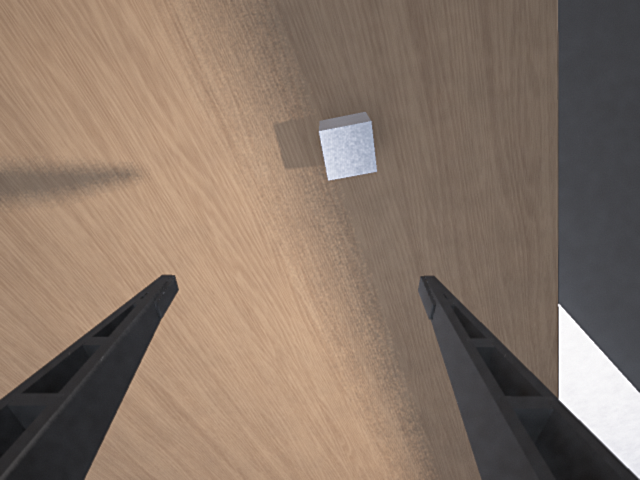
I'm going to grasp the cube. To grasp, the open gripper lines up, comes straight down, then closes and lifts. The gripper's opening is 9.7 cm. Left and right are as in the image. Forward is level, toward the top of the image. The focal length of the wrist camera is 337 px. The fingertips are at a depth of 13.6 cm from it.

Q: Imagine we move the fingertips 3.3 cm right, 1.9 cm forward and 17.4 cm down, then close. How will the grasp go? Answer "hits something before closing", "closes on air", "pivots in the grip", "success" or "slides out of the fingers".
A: success

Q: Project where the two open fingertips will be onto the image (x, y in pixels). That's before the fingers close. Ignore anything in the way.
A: [292, 133] and [410, 133]

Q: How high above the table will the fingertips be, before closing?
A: 1.3 cm

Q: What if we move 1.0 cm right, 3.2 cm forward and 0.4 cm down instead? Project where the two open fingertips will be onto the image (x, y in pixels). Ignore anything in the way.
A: [191, 204] and [458, 204]

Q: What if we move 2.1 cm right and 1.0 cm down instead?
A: [236, 267] and [463, 268]
